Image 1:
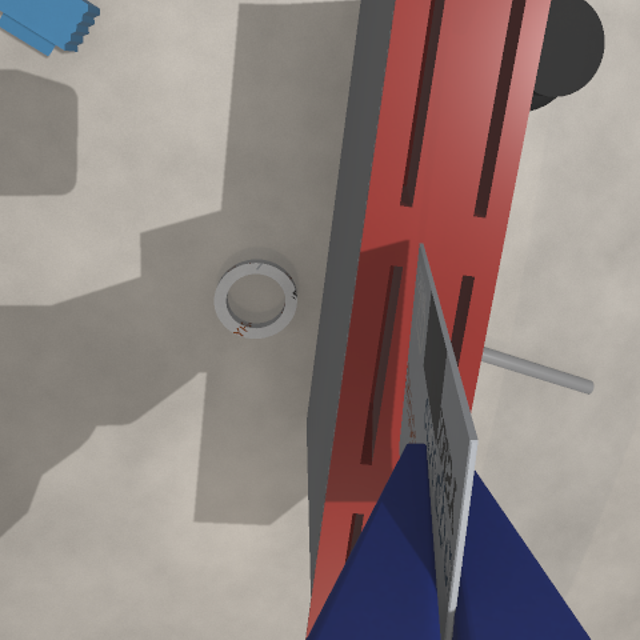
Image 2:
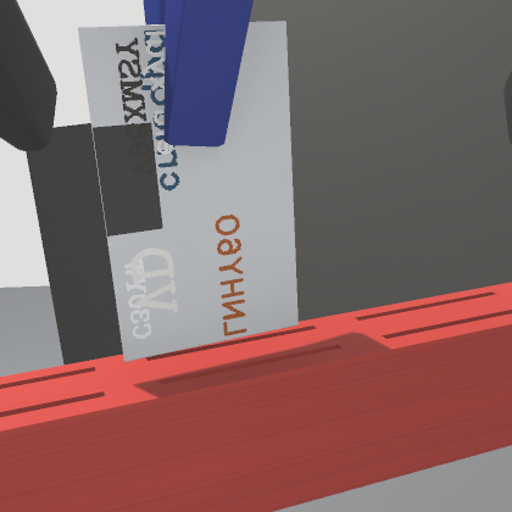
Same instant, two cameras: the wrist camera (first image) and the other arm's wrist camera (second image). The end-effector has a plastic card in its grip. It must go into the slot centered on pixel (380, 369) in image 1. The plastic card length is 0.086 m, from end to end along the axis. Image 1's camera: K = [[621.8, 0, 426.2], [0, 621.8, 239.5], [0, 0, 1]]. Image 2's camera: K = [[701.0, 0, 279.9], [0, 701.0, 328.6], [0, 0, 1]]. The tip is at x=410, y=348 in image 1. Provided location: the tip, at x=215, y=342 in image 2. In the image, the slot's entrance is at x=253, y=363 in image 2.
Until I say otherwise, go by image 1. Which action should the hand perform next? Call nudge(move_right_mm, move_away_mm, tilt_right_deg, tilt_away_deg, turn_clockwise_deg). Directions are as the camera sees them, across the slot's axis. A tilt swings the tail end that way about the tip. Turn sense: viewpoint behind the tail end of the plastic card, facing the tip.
nudge(-7.9, 8.0, 0, 0, 3)
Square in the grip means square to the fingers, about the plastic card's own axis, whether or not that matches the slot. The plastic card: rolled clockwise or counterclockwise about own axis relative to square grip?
clockwise
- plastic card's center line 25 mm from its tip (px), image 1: x=416, y=396
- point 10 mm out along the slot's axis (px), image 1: x=380, y=387
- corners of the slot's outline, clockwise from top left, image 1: x=390, y=265, x=403, y=267, x=371, y=465, x=360, y=464
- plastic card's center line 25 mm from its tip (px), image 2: x=208, y=260
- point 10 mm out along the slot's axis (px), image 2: x=251, y=331
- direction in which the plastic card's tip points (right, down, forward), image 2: [0.05, 0.93, 0.36]
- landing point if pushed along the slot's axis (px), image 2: x=217, y=362
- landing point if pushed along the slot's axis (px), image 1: x=409, y=338
